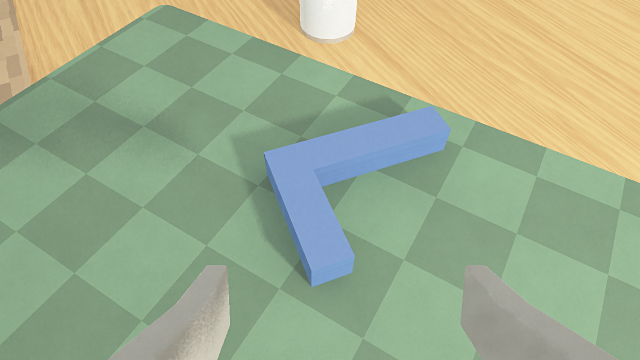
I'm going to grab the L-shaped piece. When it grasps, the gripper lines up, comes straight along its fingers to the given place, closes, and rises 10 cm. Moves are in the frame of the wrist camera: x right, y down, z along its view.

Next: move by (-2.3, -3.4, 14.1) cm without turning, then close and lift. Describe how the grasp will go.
It's held firmly, and lifts cleanly.

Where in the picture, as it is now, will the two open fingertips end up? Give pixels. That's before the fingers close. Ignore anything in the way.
(241, 183) and (353, 184)

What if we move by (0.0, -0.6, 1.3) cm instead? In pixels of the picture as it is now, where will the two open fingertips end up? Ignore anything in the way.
(237, 268) and (449, 268)

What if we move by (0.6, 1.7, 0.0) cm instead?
(249, 350) and (483, 349)

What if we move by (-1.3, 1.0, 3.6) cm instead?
(217, 295) and (400, 295)
